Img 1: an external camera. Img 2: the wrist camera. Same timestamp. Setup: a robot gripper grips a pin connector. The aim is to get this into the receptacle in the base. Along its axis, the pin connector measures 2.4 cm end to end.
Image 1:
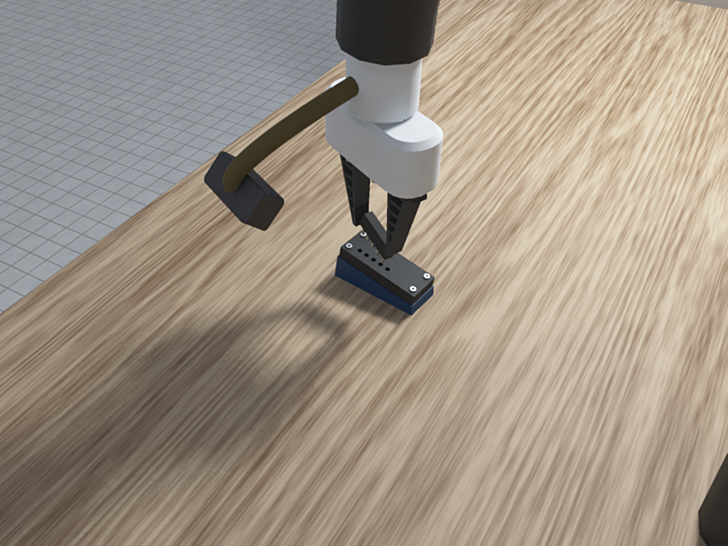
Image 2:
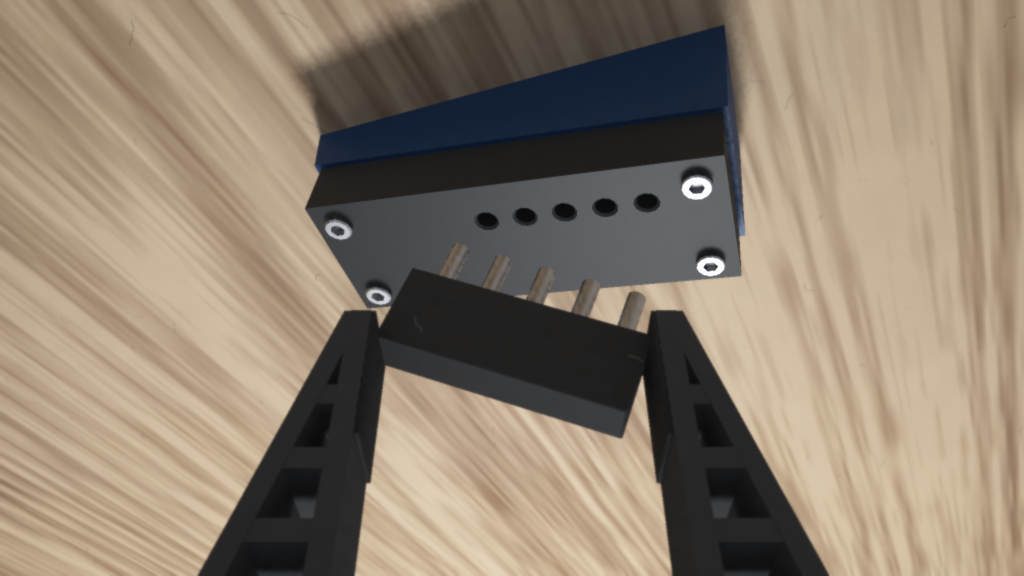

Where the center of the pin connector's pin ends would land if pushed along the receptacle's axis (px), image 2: (559, 189)
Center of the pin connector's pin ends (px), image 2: (547, 272)
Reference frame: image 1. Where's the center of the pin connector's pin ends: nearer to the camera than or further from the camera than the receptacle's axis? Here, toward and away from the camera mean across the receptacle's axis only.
Nearer
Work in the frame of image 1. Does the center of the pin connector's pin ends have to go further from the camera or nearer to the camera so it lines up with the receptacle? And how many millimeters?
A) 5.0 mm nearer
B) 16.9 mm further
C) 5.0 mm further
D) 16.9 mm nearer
C
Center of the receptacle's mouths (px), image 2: (564, 212)
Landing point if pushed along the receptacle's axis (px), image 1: (369, 262)
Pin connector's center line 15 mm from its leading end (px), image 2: (517, 340)
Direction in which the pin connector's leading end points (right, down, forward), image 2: [0.34, -0.75, 0.57]
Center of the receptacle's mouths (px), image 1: (373, 259)
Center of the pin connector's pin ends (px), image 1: (372, 246)
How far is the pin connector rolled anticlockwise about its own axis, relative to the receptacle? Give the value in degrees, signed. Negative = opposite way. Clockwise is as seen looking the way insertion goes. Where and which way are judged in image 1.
-16
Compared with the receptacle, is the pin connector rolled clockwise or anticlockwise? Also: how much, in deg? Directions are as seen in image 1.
16 deg clockwise
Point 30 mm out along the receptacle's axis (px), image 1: (378, 236)
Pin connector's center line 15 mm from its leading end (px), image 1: (377, 236)
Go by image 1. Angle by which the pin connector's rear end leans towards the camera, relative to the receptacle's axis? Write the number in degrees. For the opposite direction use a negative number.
7
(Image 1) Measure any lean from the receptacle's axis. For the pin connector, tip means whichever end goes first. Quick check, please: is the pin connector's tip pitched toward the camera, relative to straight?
No
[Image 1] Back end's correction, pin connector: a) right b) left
b
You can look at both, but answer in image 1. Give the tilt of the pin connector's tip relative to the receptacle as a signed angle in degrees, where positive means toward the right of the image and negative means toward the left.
-11°
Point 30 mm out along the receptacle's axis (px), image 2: (547, 334)
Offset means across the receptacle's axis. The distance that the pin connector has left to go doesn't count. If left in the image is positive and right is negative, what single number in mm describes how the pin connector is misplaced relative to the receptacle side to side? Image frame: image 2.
+1.6 mm
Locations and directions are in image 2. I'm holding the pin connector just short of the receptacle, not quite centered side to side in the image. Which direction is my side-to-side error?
Leftward.
